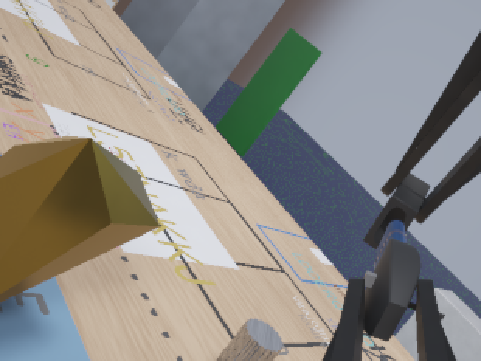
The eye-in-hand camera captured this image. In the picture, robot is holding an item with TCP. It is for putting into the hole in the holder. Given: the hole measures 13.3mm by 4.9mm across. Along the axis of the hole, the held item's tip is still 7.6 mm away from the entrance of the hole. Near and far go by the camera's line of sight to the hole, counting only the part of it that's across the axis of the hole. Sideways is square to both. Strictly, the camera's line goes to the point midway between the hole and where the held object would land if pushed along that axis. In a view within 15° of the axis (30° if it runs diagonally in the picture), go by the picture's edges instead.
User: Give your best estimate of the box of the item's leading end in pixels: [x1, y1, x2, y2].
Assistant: [376, 220, 403, 257]
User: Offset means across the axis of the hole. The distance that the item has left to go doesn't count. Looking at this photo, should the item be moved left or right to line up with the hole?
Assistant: It should be moved left.
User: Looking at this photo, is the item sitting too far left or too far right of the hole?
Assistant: It's sitting too far right.
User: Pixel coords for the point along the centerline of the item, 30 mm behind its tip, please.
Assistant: (389, 314)
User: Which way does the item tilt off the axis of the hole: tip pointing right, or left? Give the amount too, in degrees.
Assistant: left, 14°
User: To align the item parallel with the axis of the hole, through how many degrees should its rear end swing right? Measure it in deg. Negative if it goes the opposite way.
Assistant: -14
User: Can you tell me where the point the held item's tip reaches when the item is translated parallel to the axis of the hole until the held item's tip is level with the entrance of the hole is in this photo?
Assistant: (396, 227)
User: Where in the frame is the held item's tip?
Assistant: (390, 239)
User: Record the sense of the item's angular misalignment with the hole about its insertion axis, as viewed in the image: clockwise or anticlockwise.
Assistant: anticlockwise
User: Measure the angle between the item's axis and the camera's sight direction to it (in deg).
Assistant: 31°
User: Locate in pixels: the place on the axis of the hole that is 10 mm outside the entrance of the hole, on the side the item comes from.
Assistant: (381, 241)
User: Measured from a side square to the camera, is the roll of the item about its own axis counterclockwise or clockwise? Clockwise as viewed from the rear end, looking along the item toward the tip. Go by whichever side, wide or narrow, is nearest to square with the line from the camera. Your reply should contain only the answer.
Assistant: clockwise
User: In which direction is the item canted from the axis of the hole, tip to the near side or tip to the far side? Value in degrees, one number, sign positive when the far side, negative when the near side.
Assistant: -1
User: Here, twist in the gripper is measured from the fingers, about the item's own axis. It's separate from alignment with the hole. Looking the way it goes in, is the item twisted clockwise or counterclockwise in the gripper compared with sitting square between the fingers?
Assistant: It's twisted clockwise in the gripper.
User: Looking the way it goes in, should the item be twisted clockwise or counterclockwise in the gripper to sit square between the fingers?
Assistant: It should be twisted counterclockwise in the gripper.
